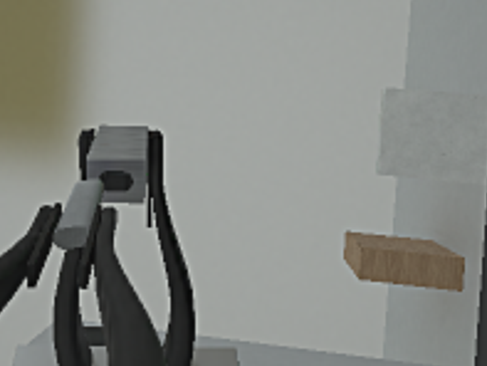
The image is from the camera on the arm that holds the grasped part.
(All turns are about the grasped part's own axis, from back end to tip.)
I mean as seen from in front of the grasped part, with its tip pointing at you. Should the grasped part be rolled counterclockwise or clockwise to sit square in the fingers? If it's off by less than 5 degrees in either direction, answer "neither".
counterclockwise
